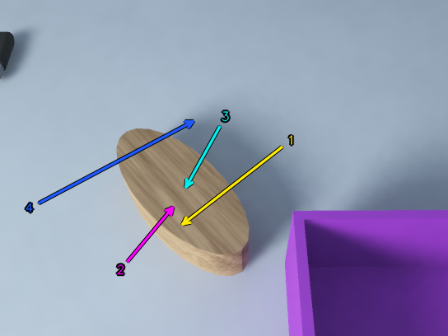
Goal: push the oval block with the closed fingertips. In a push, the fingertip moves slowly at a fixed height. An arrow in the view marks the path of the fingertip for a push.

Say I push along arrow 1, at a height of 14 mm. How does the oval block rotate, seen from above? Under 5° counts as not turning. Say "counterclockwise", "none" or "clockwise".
clockwise
